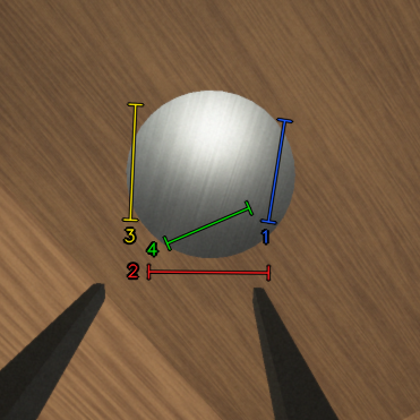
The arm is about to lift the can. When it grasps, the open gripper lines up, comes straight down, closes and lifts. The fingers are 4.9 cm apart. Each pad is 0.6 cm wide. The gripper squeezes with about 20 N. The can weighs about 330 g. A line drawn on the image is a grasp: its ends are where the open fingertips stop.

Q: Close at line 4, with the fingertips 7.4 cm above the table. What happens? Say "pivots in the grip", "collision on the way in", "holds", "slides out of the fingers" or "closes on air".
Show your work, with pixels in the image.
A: Open fingertips: (167, 243) and (249, 208)
Way in: a finger hits the can at (267, 236).
Answer: collision on the way in
